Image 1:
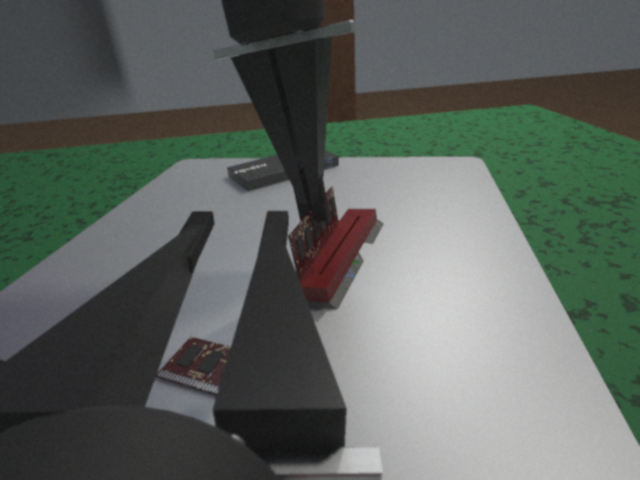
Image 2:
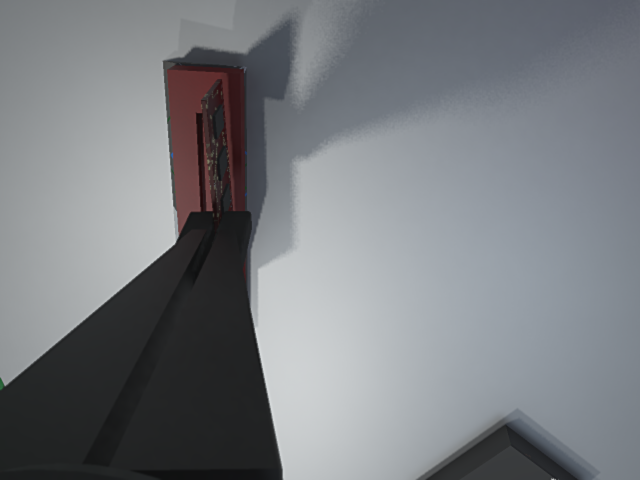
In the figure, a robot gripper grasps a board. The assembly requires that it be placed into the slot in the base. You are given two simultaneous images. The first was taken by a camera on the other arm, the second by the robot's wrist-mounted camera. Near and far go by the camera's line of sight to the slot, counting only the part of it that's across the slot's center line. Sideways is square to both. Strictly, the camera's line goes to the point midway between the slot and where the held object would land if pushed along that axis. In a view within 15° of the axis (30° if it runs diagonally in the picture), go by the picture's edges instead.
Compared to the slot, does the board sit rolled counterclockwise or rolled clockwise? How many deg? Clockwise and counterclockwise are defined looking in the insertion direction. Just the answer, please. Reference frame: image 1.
3 degrees counterclockwise
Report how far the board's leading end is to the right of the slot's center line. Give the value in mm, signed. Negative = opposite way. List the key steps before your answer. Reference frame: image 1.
Leading end at [320, 246], slot at [341, 242]
Gap along the axis ≈ 3.3 mm
Pushed straight in, it lands at [321, 250]
Its miss has a component of 21.3 px left
Scale that way ≈ 1.35 px/mm
Offset = 21.3 / 1.35 = 15.8 mm
Answer: -15.8
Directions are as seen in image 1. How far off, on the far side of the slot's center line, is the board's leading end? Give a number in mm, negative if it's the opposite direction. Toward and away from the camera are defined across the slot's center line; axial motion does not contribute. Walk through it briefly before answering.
Image 1: leading end at [320, 246], slot at [341, 242]
Image 2: leading end at [230, 197], slot at [204, 224]
Let g be the gap along the axis, d the offset away from image 1's camera, and s the offset to the right in image 1
s ≈ -15.8 mm
In image 1 it looks -0.7 mm out along the axis: 0.89 g + 0.46 d + 0.01 s = -0.7
In image 2 it looks 4.6 mm across the axis (right is positive): 0.76 d - 0.65 s = 4.6
Solving: g = 3.2 mm, d = -7.5 mm
Answer: -7.5
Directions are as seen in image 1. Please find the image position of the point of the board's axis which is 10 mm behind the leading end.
[318, 234]
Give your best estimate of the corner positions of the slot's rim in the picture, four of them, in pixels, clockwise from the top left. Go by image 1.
[357, 216], [359, 216], [322, 273], [318, 273]
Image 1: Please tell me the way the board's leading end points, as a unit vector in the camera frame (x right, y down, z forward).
[0.18, 0.90, 0.40]
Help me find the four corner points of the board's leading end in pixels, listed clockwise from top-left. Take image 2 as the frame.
[218, 85], [222, 85], [240, 289], [236, 289]
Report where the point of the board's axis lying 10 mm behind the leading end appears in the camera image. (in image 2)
[226, 208]
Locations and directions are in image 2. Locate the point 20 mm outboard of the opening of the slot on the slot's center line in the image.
[193, 247]
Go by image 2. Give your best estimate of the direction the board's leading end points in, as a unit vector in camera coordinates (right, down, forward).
[-0.01, -0.47, 0.88]
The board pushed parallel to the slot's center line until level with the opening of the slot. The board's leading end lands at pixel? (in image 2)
[231, 194]
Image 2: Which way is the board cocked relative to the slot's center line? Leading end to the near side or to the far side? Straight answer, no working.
Near side
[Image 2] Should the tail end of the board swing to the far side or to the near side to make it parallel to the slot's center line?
Near side
